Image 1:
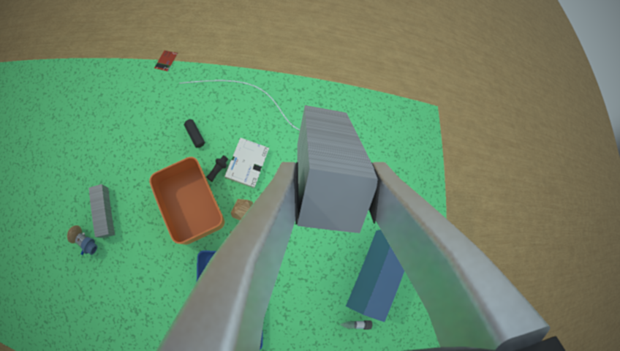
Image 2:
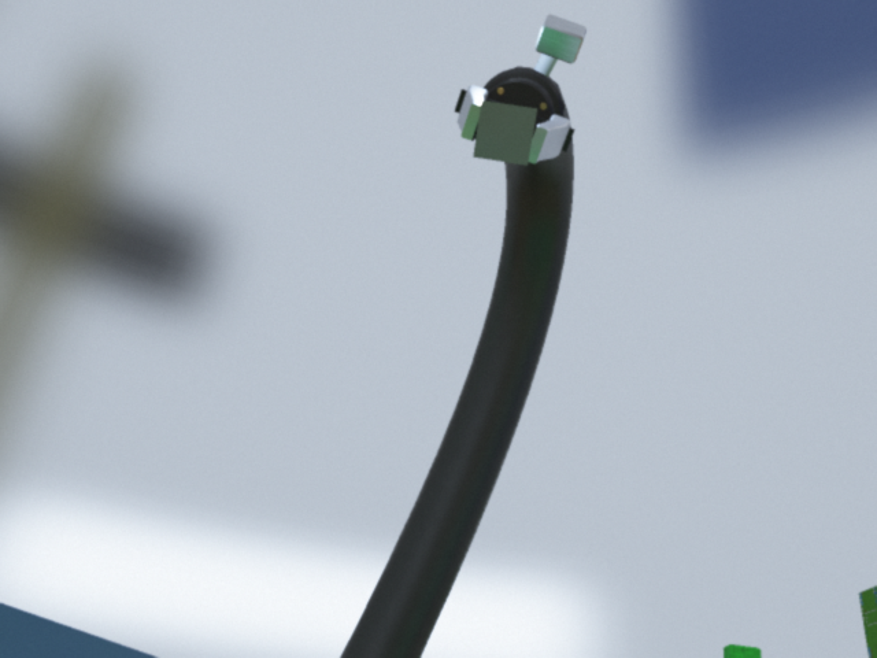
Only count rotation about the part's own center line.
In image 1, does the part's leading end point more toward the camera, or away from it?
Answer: away
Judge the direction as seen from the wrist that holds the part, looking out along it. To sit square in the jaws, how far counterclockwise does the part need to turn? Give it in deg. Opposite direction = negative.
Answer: +11
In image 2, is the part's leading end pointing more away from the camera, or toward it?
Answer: toward
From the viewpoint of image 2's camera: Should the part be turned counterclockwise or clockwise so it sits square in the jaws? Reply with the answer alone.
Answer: clockwise
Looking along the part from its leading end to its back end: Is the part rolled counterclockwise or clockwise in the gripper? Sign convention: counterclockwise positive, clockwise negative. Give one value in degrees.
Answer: +11
